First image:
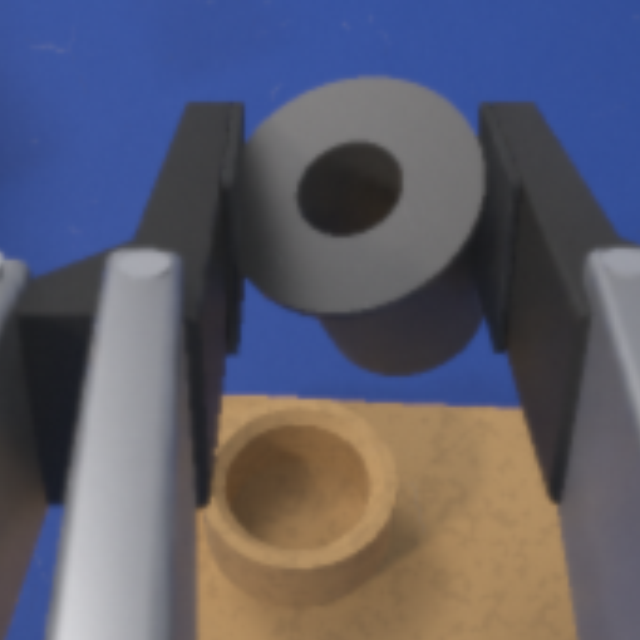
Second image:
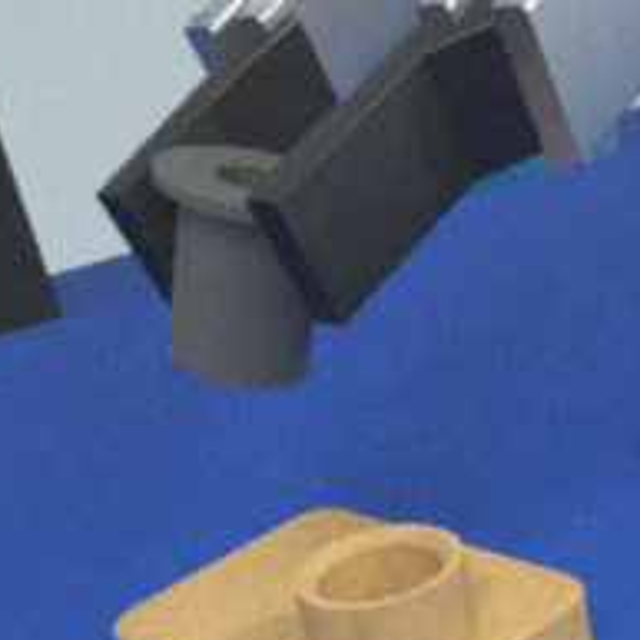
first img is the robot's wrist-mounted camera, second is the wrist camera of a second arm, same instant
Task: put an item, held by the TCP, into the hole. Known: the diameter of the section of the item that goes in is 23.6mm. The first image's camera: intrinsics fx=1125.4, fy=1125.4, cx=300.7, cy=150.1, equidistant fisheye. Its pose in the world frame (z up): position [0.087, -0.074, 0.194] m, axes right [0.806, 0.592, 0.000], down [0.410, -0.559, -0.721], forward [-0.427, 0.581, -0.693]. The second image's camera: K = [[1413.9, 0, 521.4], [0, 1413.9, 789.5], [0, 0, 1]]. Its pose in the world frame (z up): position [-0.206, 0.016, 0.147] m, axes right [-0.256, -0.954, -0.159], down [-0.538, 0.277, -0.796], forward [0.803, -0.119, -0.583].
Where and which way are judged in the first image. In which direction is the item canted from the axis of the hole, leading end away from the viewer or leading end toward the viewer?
away

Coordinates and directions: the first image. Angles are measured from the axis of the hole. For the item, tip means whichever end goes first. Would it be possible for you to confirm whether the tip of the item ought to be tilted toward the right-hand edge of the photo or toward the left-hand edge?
It ought to be tilted toward the left-hand edge.

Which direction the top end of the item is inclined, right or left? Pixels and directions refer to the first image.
It is inclined to the left.

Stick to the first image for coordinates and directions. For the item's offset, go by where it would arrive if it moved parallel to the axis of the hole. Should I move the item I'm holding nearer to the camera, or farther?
I should move it nearer.

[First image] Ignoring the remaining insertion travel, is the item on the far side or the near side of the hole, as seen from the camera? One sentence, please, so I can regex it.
It is on the far side.
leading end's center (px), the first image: (405, 297)
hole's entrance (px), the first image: (297, 479)
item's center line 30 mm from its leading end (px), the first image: (349, 188)
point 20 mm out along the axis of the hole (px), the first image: (297, 414)
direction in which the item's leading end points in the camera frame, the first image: [0.29, 0.53, 0.79]
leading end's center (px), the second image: (240, 359)
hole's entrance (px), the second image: (377, 564)
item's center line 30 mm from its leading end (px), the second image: (255, 179)
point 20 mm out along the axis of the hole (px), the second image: (352, 464)
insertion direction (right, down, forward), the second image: [0.16, 0.80, 0.58]
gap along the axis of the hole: 40 mm
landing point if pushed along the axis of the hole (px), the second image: (298, 565)
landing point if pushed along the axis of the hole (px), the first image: (388, 446)

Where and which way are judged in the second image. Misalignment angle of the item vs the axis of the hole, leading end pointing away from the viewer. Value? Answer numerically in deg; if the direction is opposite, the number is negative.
6

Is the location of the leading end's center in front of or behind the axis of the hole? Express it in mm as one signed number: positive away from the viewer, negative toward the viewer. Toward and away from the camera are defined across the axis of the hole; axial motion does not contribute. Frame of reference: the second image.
8
